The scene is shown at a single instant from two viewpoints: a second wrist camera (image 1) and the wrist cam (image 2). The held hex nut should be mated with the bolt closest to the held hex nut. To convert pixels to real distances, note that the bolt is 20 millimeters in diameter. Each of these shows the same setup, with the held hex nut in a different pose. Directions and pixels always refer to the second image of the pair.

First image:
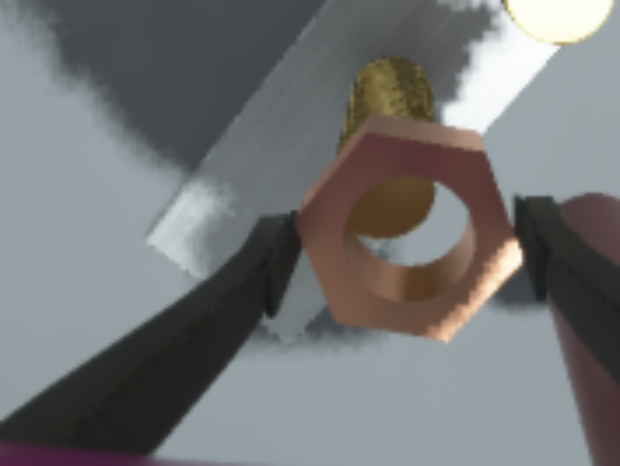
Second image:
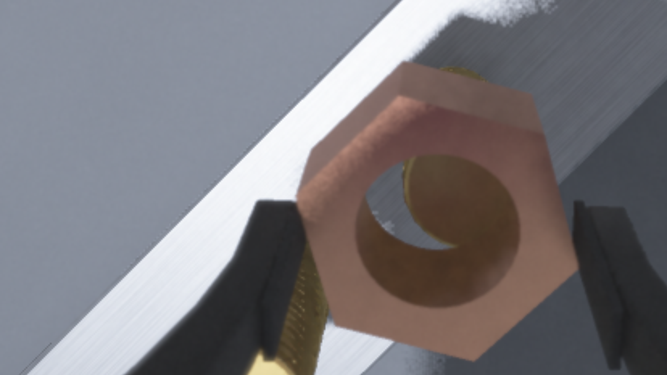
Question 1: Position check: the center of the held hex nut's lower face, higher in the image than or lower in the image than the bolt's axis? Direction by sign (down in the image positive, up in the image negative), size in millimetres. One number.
-1.8

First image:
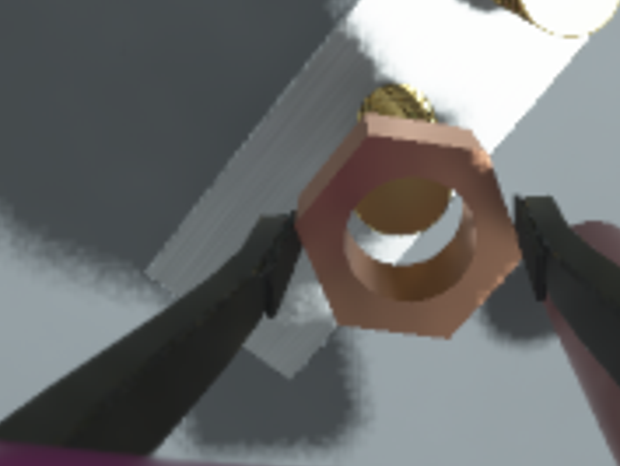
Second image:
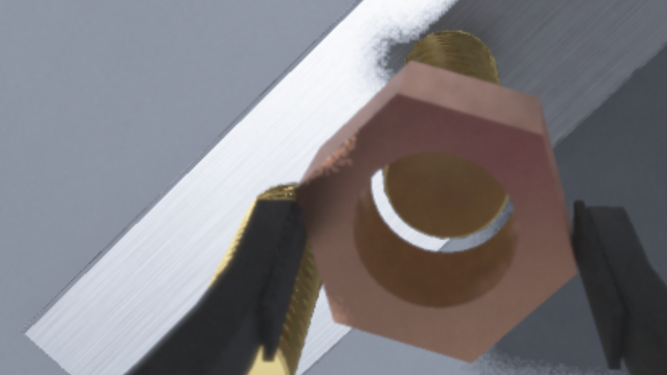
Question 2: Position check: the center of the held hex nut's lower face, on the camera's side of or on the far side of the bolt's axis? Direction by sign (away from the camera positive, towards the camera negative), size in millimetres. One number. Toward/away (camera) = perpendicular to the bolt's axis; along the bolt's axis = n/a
-2.0

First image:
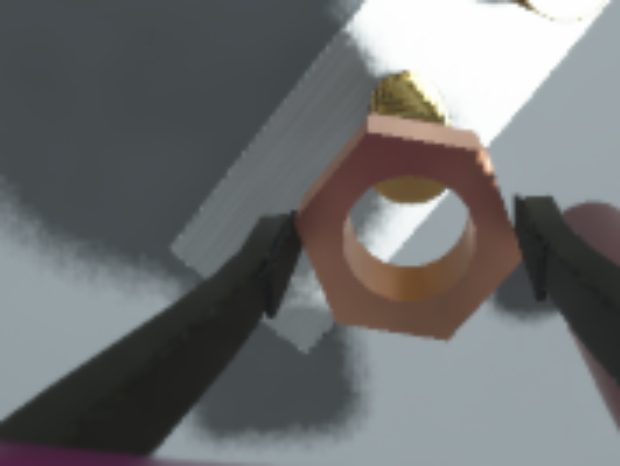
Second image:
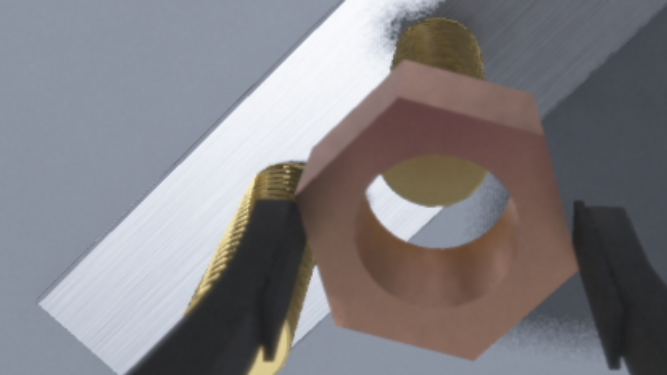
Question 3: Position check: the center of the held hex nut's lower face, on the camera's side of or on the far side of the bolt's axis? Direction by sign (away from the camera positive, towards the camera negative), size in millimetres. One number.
-3.7

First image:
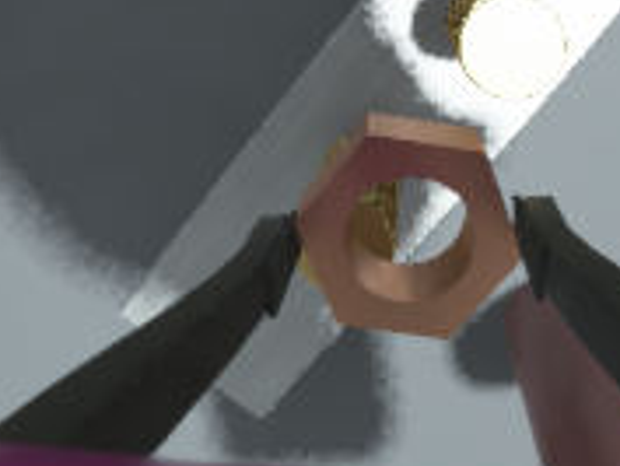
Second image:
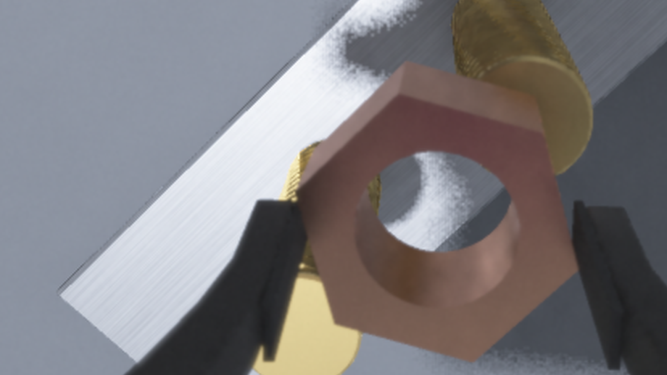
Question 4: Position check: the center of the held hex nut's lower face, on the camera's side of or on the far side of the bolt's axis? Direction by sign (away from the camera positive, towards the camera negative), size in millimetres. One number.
5.8
